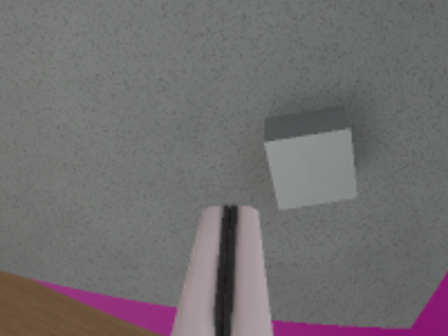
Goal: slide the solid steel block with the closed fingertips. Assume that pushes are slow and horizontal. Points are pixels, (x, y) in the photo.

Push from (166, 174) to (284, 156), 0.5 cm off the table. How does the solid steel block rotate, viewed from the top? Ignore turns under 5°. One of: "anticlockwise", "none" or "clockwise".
none
